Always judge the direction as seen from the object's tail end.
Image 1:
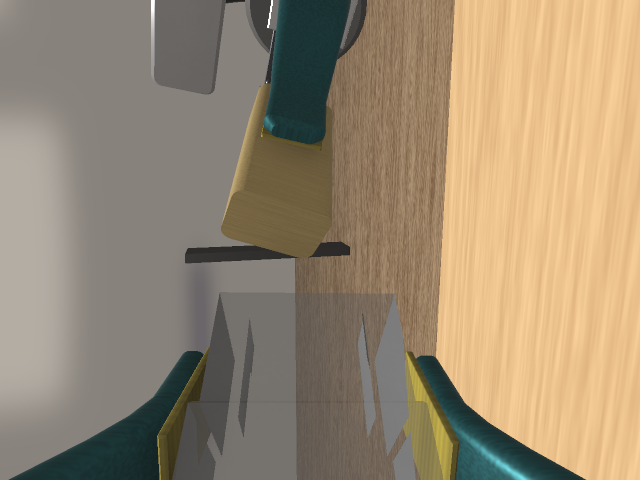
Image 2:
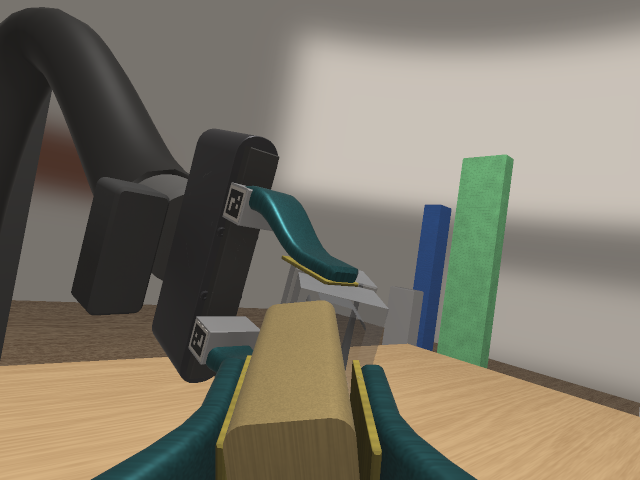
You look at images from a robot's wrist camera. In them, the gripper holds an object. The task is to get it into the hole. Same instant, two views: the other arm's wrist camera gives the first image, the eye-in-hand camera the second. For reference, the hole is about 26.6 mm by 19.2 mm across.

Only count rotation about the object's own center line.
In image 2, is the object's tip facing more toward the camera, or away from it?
away
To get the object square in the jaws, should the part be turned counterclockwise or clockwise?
clockwise
